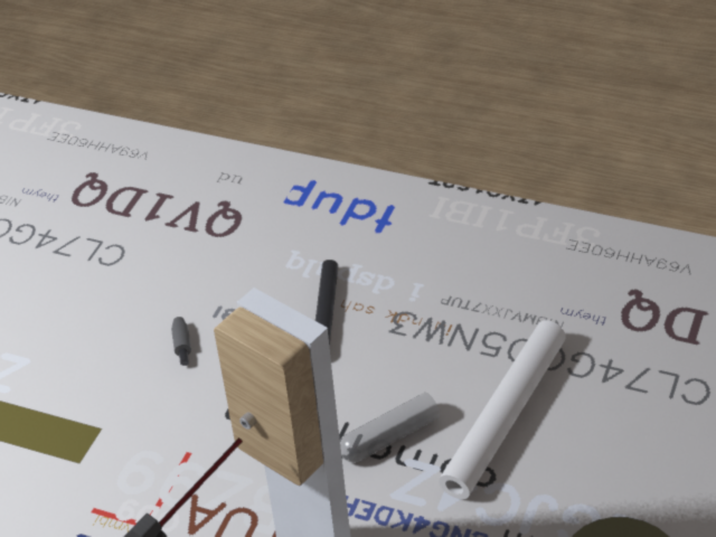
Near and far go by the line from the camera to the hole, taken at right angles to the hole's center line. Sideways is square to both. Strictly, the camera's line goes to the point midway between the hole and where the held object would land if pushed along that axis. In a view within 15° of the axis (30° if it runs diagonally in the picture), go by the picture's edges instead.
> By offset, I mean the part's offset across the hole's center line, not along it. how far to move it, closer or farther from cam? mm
farther, 2.7 mm
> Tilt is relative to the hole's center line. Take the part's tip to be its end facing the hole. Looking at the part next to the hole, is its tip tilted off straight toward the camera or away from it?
Its tip is tilted off toward the camera.
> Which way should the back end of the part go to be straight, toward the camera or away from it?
Toward the camera, by 10°.
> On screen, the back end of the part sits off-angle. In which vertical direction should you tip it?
Up
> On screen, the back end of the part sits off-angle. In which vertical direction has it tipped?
Down
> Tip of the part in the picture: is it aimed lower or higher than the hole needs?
higher
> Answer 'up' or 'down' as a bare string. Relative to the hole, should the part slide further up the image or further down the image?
up
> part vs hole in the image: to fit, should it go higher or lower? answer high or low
high
